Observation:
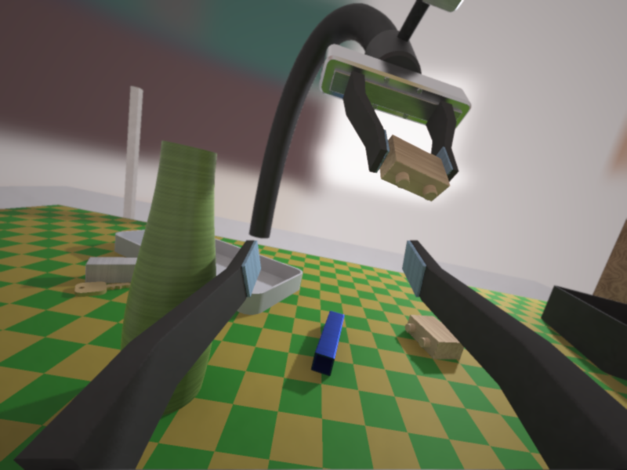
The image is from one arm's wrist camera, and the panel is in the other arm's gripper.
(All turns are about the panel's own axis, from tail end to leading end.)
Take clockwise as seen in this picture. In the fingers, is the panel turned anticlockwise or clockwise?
Clockwise

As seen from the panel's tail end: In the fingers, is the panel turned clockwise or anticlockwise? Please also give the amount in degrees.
Anticlockwise, 9°

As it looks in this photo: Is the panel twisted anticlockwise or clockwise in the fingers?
Clockwise
